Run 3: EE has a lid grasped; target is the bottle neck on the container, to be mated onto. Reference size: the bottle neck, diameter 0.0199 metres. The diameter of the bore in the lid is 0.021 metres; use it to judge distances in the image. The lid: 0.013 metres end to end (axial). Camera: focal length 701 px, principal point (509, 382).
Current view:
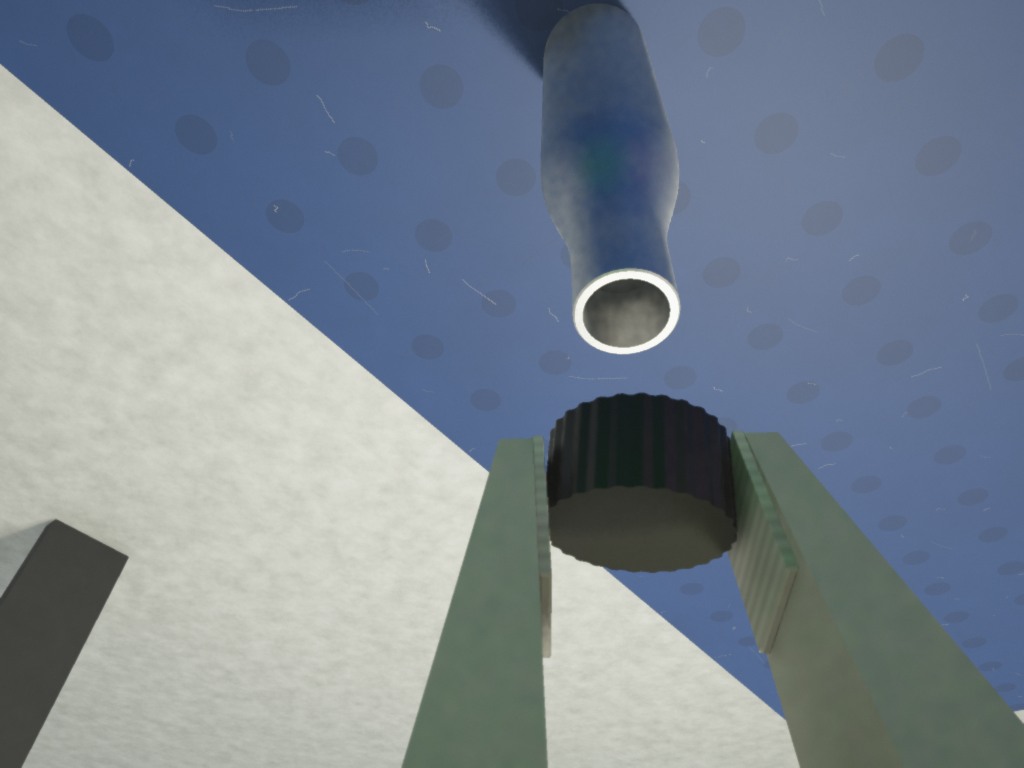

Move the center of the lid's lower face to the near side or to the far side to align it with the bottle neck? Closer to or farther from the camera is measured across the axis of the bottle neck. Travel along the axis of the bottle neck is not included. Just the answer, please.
far side
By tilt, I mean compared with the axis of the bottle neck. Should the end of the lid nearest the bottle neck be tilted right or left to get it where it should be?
left
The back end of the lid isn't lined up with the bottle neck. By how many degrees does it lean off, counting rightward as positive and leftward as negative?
-6.0°
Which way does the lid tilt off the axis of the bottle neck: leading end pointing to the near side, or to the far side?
near side
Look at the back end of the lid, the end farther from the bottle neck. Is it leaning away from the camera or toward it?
Away
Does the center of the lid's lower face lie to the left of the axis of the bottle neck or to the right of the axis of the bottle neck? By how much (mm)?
left, 0.7 mm
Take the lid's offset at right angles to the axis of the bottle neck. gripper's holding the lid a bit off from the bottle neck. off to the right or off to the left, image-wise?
to the left
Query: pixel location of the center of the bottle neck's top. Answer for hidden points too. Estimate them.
(626, 314)
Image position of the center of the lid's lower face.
(637, 445)
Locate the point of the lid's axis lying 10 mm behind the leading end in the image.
(637, 509)
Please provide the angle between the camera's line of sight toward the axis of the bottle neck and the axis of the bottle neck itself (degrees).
37.9°
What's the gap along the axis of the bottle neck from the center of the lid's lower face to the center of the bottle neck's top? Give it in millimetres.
37.7 mm
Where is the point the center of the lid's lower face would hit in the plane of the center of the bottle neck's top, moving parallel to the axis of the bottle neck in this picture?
(619, 289)
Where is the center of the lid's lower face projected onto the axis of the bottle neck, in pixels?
(645, 472)
